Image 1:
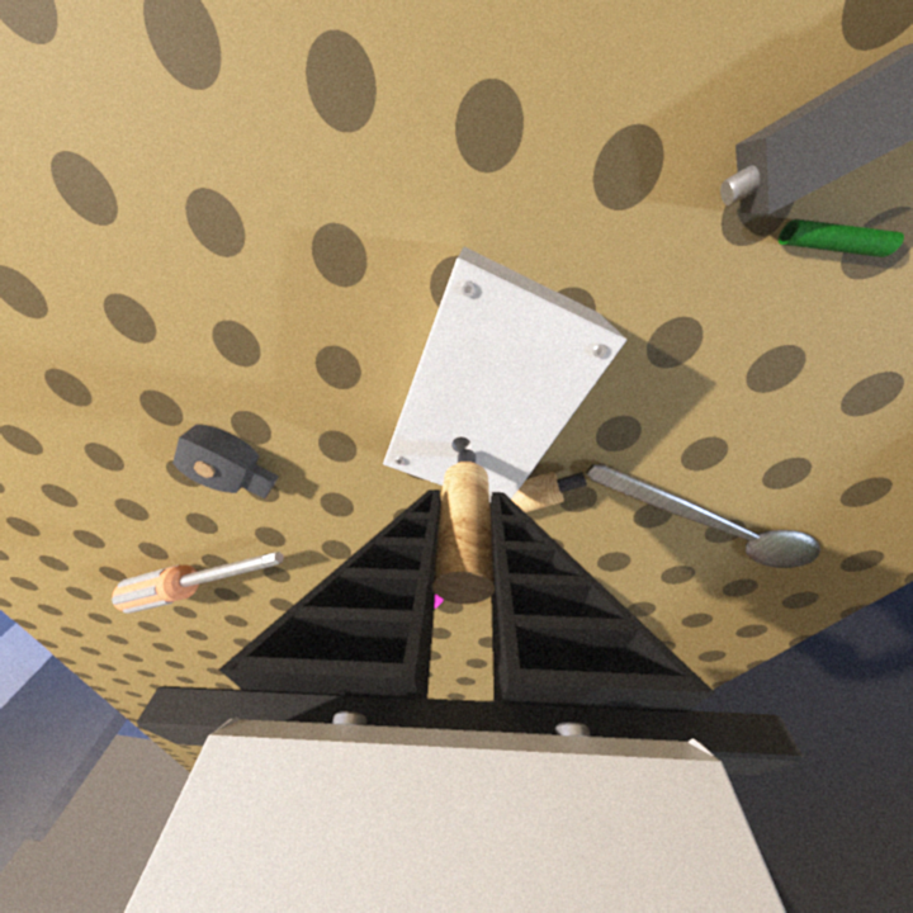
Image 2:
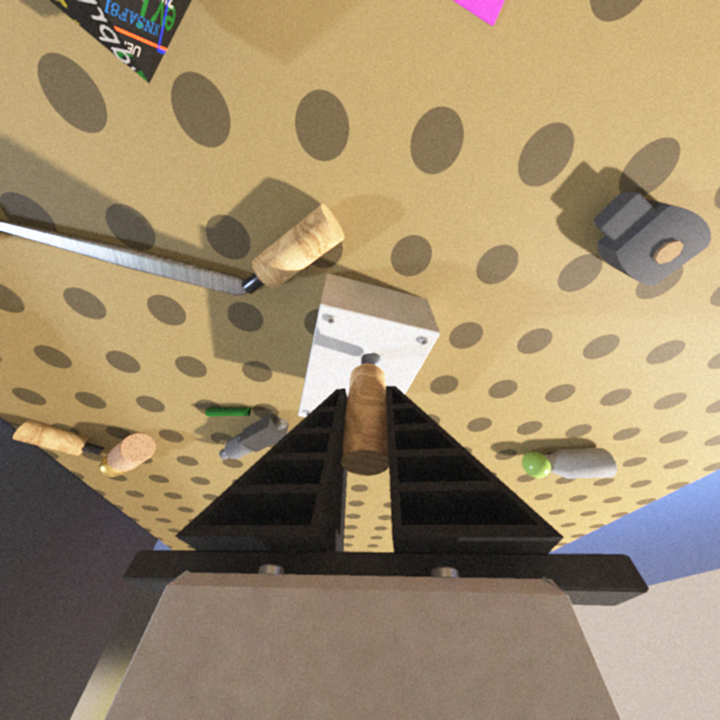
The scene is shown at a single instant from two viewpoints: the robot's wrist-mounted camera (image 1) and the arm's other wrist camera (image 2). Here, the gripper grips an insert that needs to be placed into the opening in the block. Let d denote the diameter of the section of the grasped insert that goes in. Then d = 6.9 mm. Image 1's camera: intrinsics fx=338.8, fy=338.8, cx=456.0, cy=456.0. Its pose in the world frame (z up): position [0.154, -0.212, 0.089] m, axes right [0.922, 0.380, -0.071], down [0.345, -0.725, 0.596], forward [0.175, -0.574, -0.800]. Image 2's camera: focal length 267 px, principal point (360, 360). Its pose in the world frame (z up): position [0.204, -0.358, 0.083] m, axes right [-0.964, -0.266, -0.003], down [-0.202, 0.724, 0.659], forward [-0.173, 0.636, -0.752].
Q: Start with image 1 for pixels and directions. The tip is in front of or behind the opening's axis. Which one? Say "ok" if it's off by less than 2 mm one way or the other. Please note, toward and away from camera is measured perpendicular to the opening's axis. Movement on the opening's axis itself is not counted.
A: behind
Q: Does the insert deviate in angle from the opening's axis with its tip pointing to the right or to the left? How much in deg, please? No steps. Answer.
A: left, 2°
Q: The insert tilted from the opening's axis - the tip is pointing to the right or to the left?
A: left
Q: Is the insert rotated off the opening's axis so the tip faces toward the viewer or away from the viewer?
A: toward
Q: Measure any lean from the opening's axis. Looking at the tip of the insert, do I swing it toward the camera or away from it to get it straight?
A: Away
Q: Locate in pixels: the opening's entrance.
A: (461, 445)
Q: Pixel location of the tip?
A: (466, 455)
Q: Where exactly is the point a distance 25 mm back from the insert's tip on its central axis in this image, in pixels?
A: (465, 507)
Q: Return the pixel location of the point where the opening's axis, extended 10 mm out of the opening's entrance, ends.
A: (459, 461)
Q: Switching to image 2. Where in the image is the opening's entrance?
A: (373, 358)
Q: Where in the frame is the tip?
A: (368, 358)
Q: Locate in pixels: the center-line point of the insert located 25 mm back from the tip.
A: (367, 399)
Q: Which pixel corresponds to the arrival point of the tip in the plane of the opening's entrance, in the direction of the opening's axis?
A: (368, 354)
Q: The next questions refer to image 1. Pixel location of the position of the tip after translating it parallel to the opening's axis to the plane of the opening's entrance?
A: (467, 451)
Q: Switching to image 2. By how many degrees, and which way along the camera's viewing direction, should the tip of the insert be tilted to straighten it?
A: 2° toward the camera
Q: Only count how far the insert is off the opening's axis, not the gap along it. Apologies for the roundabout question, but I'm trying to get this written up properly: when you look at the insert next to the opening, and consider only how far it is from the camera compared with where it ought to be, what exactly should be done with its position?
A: Move it farther from the camera
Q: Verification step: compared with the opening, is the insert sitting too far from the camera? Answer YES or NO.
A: NO
